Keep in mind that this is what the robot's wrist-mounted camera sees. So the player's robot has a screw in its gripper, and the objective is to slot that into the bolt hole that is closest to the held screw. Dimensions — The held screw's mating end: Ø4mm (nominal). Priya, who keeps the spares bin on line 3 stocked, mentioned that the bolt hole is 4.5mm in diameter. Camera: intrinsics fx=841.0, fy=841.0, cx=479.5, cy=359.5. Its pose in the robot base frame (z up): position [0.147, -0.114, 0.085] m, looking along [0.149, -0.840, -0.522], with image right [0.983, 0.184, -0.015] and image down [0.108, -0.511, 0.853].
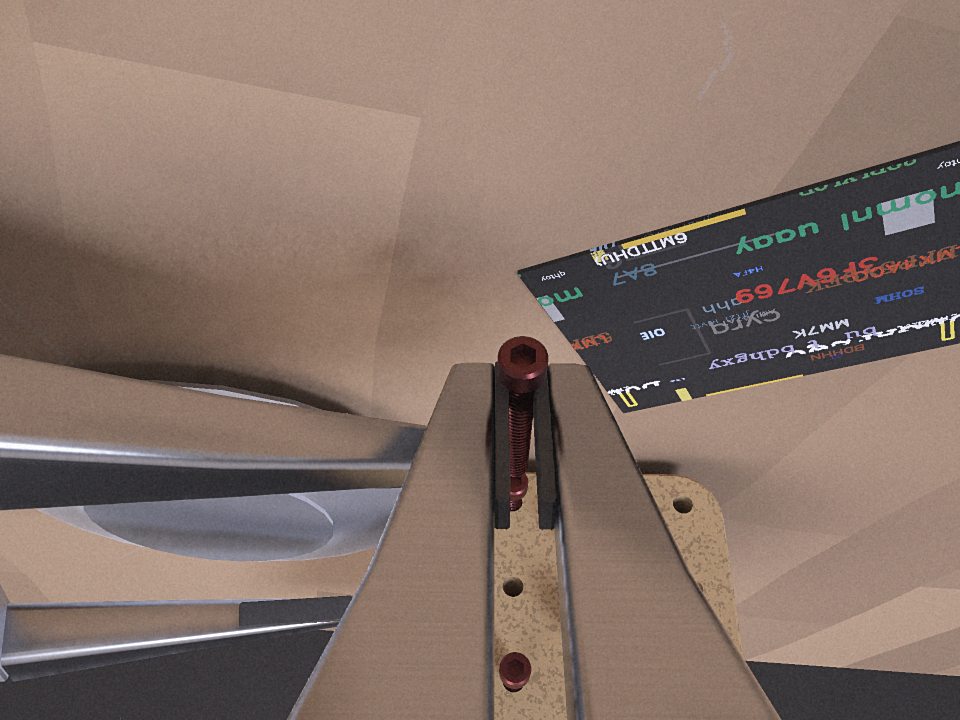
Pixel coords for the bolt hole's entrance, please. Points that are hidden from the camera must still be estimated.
[513, 586]
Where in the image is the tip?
[515, 466]
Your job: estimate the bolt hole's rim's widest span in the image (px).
21 px
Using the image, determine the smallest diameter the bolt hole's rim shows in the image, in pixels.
20 px
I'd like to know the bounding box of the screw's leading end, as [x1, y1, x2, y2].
[502, 454, 527, 477]
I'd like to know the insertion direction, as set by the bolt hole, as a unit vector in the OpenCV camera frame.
[0.00, 0.52, 0.85]
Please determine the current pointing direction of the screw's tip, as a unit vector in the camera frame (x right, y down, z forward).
[0.00, 0.52, 0.85]
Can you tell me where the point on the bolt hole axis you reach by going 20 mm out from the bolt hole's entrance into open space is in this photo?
[515, 556]
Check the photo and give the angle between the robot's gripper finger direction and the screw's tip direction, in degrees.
69°
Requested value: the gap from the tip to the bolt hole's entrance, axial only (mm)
62.8 mm
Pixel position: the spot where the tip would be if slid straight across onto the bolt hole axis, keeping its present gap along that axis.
[524, 466]
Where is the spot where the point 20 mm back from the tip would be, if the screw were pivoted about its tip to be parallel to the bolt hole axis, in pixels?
[519, 403]
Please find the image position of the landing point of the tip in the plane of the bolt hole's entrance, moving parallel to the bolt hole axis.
[506, 585]
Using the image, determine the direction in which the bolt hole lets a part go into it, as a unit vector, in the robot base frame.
[0.19, -0.98, 0.00]
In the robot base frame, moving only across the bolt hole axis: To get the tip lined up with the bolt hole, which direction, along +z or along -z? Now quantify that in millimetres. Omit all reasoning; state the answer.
+z, 0.1 mm
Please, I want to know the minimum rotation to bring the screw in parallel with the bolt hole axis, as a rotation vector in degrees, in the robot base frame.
[0, 0, 0]
